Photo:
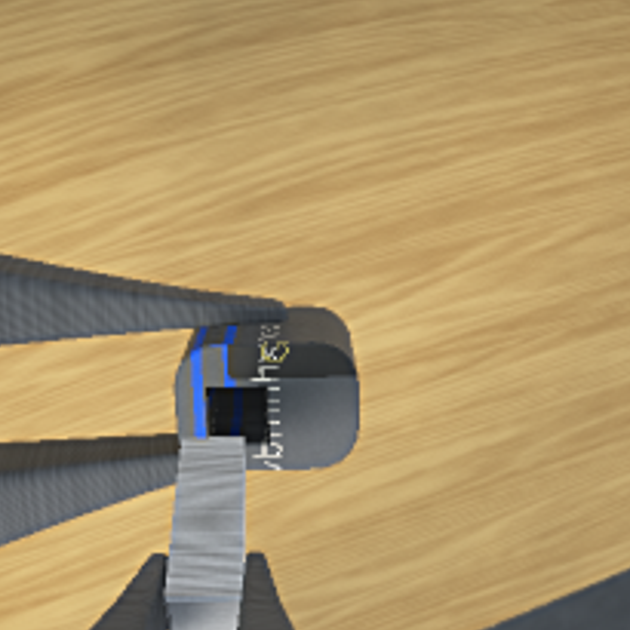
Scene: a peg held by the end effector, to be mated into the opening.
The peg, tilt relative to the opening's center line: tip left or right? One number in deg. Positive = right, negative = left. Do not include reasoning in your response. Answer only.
-4
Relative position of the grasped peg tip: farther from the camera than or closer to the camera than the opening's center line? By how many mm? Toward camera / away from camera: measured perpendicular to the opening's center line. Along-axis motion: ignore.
farther, 4 mm
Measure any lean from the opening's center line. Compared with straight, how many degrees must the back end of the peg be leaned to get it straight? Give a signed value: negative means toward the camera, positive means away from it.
-9°
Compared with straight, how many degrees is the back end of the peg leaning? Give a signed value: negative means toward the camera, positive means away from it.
+9°
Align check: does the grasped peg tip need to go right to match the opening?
yes
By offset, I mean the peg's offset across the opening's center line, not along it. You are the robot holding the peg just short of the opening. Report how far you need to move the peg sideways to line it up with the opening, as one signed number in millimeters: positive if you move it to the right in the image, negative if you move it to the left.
+3 mm
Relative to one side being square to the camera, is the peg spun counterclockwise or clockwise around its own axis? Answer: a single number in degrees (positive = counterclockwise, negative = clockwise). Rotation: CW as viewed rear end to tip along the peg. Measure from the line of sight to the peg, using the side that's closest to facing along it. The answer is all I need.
5
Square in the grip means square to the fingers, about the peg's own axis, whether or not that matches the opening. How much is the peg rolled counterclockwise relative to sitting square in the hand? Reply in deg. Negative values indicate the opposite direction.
-1
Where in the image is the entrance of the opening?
(238, 416)
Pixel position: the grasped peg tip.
(214, 462)
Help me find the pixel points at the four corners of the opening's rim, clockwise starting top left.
(206, 388), (268, 386), (270, 444), (209, 446)
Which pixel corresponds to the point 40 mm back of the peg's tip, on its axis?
(206, 617)
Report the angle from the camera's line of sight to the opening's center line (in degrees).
21°
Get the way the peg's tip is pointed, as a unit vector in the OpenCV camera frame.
[-0.08, -0.54, 0.84]
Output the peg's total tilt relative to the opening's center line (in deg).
10°
